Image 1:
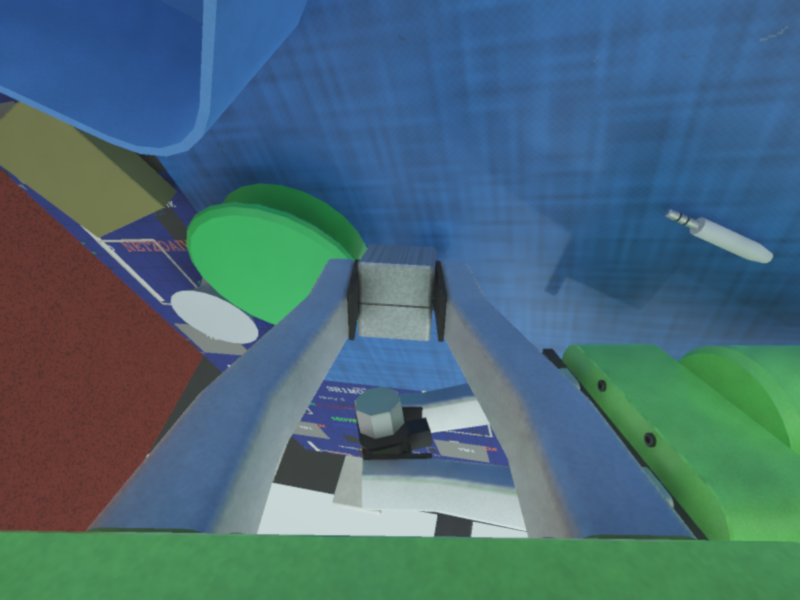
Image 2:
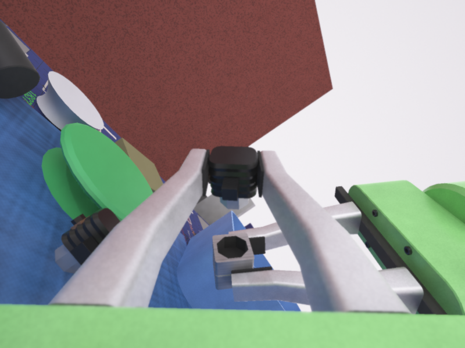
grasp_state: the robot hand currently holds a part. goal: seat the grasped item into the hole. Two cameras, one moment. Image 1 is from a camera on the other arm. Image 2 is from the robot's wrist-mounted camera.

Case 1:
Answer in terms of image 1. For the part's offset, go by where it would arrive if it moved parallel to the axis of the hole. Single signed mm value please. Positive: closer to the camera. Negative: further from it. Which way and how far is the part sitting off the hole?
1.1
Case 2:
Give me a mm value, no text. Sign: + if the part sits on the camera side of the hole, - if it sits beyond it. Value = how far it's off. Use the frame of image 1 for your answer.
1.1
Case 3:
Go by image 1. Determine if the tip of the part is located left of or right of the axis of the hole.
Left
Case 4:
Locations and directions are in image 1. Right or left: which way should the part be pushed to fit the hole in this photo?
It should be pushed to the right.
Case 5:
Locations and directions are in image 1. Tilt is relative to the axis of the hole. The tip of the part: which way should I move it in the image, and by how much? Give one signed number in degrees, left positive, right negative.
-9.2°
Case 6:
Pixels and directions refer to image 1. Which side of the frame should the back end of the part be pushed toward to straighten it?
Left
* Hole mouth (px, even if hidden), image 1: (397,323)
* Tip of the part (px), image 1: (377,400)
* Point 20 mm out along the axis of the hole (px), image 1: (395,374)
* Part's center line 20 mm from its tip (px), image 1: (385,442)
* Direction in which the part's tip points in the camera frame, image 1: [-0.13, -0.89, -0.43]
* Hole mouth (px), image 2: (232,246)
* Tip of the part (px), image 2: (234,199)
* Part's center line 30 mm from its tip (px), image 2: (233,156)
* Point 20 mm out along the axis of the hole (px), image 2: (233,220)
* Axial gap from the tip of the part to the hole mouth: 30.0 mm
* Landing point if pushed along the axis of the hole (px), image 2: (233,239)
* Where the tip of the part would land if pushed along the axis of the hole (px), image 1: (378,324)
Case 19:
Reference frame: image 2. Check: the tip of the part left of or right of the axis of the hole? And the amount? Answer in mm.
Right, 0.7 mm
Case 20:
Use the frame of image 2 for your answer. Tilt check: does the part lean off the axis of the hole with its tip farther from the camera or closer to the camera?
Farther
